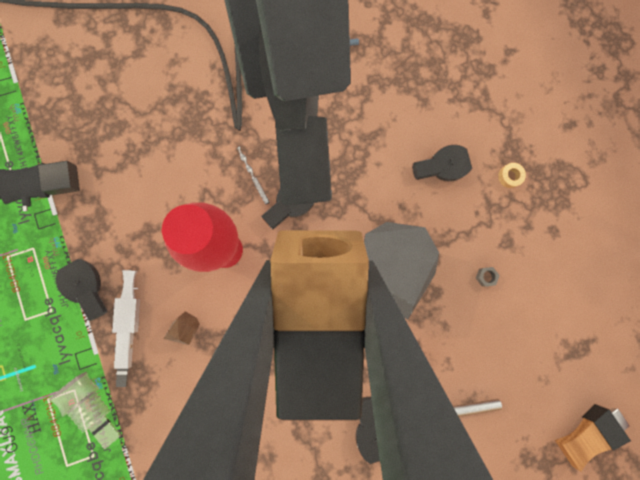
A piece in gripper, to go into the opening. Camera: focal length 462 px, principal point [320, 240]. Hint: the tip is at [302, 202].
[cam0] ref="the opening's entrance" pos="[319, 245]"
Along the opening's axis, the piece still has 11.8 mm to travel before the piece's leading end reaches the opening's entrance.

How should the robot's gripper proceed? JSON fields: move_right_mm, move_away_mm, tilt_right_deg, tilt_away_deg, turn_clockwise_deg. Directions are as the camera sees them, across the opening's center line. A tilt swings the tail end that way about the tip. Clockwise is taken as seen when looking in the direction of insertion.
{"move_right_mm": 4.6, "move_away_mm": -0.9, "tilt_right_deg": 4, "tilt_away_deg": -13, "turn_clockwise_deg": -5}

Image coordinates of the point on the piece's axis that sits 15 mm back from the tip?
[298, 145]

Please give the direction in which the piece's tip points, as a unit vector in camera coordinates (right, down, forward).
[0.07, 0.99, 0.14]

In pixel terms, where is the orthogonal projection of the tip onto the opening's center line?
[319, 203]

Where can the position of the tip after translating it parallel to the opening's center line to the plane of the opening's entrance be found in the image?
[303, 244]

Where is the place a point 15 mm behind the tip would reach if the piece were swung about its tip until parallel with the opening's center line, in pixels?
[302, 145]
